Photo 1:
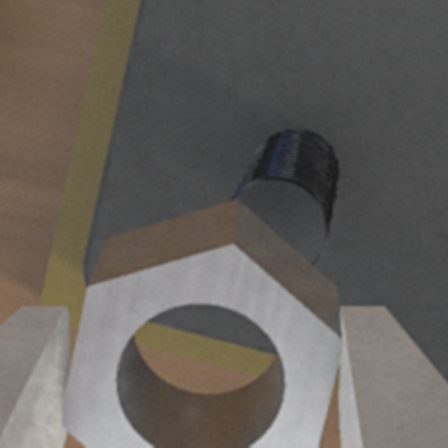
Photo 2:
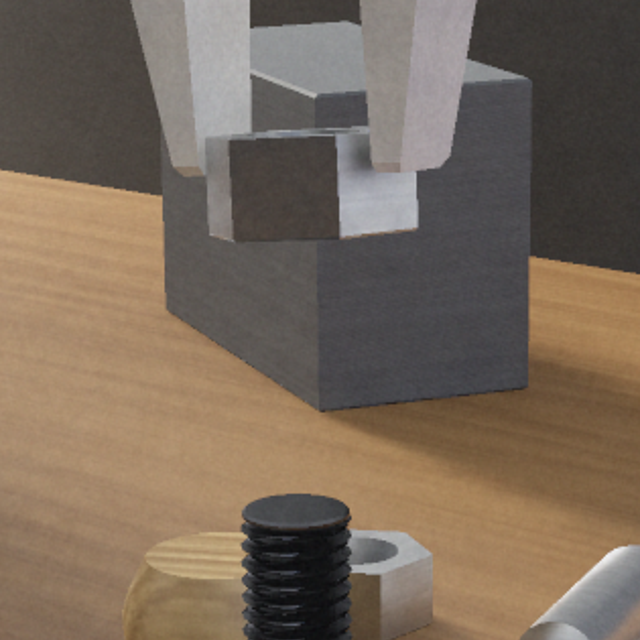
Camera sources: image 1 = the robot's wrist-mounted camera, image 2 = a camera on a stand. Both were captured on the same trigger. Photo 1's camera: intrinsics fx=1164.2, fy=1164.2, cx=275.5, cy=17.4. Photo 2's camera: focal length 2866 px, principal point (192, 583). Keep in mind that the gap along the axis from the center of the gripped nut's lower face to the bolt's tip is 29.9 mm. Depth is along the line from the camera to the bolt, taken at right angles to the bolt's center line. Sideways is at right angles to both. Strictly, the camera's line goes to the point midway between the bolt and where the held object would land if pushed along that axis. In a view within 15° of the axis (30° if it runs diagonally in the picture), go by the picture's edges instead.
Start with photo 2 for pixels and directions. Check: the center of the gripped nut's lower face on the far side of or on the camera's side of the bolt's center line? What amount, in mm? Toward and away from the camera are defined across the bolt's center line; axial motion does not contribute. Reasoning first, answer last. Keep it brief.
Photo 2: leading end at (312, 233), bolt at (295, 508)
Photo 1: leading end at (208, 323), bolt at (274, 229)
Let g be the gap along the axis, d the offset away from photo 2's camera, and s the offset to the right in photo 2
s ≈ 2.1 mm
In photo 2 it looks 28.1 mm out along the axis: 0.96 g + 0.29 d = 28.1
In photo 1 it looks -2.5 mm across the axis (right is positive): 0.79 d - 0.61 s = -2.5
Solving: g = 29.7 mm, d = -1.5 mm
Answer: Camera's side, 1.5 mm
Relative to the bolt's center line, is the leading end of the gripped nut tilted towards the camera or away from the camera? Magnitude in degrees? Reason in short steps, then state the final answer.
If it were straight, the gripped nut would be seen about 79° from end-on
It's seen about 86° from end-on
Its tail end leans 86 - 79 = 7° away from the camera, so its leading end points towards the camera
Answer: Towards, 7°
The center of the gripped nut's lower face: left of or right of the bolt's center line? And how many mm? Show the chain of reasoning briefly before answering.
Leading end at (312, 233), bolt at (295, 508)
Gap along the axis ≈ 29.9 mm
Pushed straight on, it lands at (315, 512)
Its miss has a component of 20.2 px right
Scale that way ≈ 9.44 px/mm
Offset = 20.2 / 9.44 = 2.1 mm
Answer: Right, 2.1 mm
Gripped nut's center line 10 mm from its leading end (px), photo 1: (200, 381)
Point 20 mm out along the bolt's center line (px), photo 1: (253, 287)
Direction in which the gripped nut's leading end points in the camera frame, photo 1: [0.00, -0.18, 0.98]
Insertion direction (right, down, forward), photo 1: [0.10, -0.08, 0.99]
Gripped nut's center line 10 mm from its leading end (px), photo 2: (308, 134)
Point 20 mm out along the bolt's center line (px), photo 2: (293, 324)
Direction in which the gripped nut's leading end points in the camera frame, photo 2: [0.05, 0.98, 0.19]
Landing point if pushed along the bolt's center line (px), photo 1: (250, 228)
